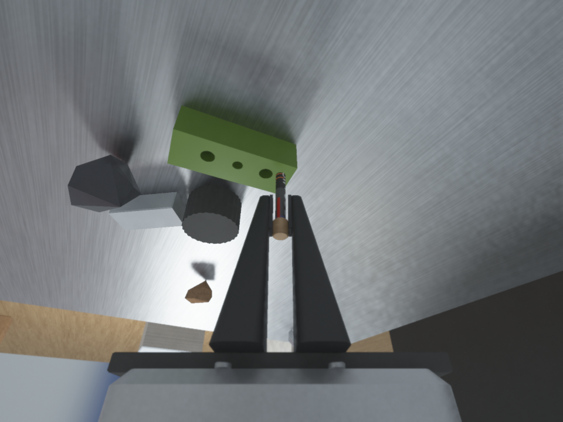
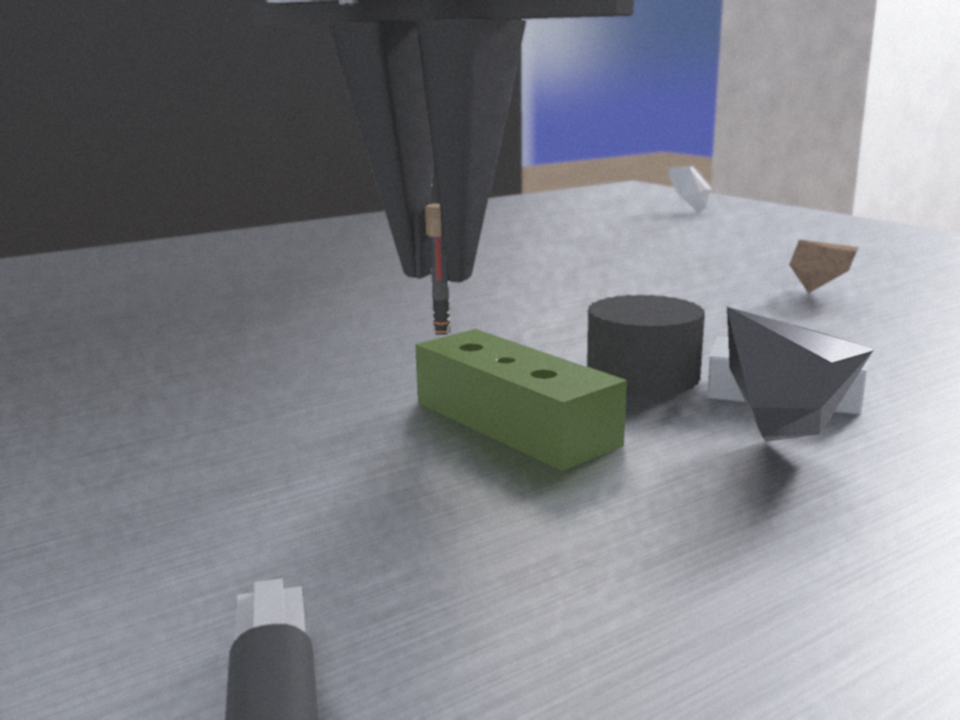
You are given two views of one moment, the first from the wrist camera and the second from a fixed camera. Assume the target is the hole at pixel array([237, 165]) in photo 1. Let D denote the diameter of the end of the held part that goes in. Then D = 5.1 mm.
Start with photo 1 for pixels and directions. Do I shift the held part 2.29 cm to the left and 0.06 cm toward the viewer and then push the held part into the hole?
Yes. It's already straight, so go ahead.

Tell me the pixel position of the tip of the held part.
(280, 175)

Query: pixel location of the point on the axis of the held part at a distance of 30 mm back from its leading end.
(280, 222)

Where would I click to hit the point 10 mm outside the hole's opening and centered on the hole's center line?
(235, 179)

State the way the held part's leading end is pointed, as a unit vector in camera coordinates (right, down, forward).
[0.00, -0.79, 0.61]

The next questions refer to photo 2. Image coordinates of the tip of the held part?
(441, 332)

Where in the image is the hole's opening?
(505, 360)

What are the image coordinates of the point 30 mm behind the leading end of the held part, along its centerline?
(438, 233)

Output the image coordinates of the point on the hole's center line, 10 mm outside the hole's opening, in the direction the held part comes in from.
(505, 326)

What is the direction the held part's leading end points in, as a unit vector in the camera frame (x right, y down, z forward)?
[0.02, 0.95, 0.33]

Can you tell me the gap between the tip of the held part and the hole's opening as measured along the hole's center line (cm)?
0.45 cm

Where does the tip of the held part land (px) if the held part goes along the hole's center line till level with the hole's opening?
(442, 346)

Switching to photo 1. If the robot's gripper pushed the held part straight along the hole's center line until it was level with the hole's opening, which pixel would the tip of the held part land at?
(280, 169)

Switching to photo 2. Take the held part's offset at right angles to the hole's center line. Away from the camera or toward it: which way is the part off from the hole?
away
